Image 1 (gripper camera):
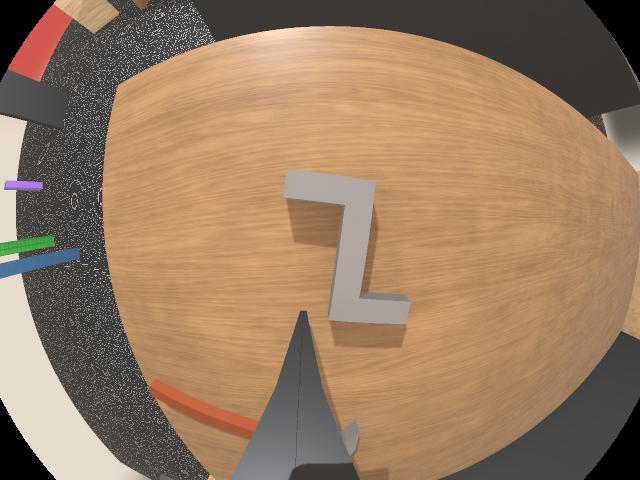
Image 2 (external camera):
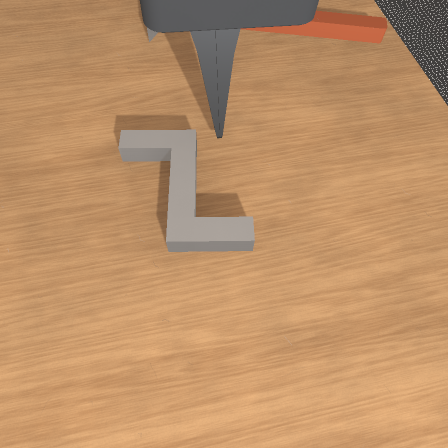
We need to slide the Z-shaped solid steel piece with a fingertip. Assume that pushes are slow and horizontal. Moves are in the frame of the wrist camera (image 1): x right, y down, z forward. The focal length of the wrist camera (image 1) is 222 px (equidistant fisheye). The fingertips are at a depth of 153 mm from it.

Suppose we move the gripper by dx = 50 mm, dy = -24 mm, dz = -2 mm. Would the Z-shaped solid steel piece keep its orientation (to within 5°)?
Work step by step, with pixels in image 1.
The push goes from (303, 314) to (374, 282).
In image 1, it goes mostly right.
The center of mass is at (350, 251).
The push's line passes below the center of mass.
Pushing right, below the center of mass, turns it counterclockwise.
Answer: No
